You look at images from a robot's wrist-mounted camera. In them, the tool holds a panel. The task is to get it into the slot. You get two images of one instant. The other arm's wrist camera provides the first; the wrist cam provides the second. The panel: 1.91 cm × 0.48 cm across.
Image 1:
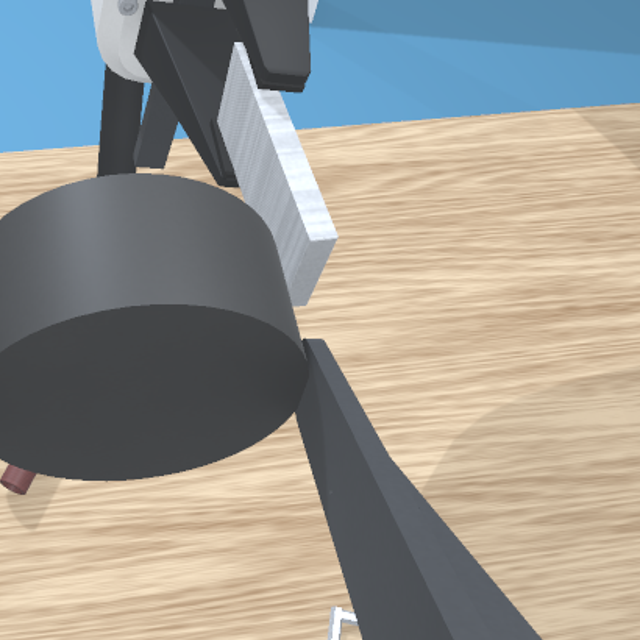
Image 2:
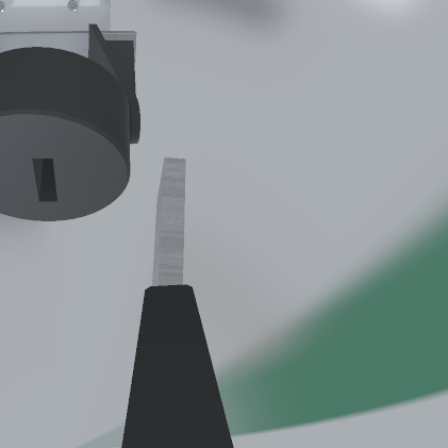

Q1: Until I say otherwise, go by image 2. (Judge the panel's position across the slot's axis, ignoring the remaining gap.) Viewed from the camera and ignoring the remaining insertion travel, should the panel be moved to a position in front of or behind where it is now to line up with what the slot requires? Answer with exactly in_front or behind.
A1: behind
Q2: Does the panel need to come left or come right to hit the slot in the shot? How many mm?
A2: Left, 31 mm
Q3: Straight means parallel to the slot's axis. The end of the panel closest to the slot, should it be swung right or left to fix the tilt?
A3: It should be swung left.
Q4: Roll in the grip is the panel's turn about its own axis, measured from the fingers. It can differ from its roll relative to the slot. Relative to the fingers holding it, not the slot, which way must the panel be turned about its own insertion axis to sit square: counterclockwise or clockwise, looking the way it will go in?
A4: Counterclockwise
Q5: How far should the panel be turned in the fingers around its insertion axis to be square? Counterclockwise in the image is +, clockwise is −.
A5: 7°
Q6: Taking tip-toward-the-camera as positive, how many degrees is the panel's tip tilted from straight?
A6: 2 degrees
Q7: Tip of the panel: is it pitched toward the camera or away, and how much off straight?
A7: Toward, 2°
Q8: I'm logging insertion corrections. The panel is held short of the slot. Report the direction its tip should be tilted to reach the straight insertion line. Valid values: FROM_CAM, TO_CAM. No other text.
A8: FROM_CAM
